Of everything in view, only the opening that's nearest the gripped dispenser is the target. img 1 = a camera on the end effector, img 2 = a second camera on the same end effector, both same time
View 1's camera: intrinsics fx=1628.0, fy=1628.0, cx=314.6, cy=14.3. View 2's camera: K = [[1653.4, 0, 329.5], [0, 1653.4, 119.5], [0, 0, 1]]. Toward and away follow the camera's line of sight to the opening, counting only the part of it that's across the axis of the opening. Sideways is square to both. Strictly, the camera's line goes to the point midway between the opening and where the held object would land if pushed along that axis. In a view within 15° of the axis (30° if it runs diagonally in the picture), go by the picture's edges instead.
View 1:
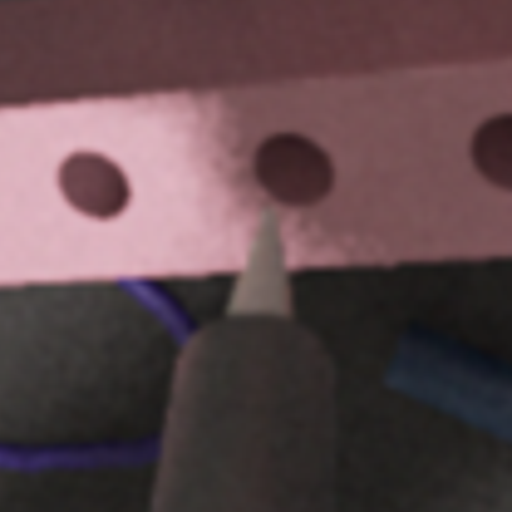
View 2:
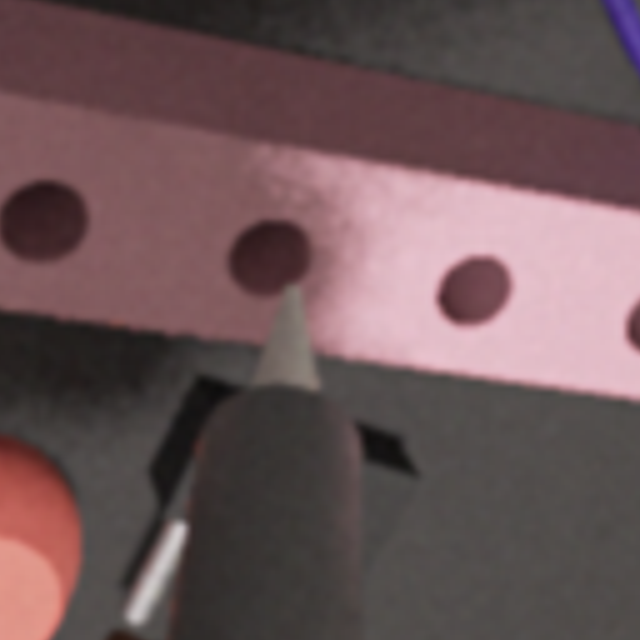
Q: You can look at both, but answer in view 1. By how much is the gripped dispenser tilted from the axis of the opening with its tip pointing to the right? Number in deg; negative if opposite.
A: -11
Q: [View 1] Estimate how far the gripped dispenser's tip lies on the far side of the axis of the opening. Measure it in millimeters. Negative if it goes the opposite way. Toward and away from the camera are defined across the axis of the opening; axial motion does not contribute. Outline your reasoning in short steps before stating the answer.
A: View 1: tip at [269, 214], opening at [293, 170]
View 2: tip at [292, 291], opening at [270, 258]
Let g be the gap along the axis, d the offset away from view 1's camera, and s the offset to the right in view 1
s ≈ 0.2 mm
In view 1 it looks 6.0 mm out along the axis: 0.58 g + 0.81 d = 6.0
In view 2 it looks 0.5 mm across the axis (right is positive): 0.99 d - 0.11 s = 0.5
Solving: g = 9.6 mm, d = 0.5 mm
Final answer: 0.5
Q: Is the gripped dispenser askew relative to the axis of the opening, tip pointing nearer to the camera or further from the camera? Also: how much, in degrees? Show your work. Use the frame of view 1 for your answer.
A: Tip at [269, 214]
50 mm back along its center line: [248, 459]
If it were straight, that would be at [104, 491]
The difference has a component of 85.1 px nearer to the camera
At about 7.7 px/mm, that's 85.1 / 7.7 = 11.1 mm
Its back end leans asin(11.1 / 50) = 13° that way, so its tip points further from the camera
Final answer: further, 13°
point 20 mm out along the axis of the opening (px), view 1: [241, 257]
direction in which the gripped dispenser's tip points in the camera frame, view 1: [0.01, -0.33, 0.94]
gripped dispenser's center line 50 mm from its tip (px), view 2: [273, 532]
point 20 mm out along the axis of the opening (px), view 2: [314, 337]
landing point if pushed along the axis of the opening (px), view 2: [272, 255]
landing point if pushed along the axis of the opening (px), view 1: [293, 174]
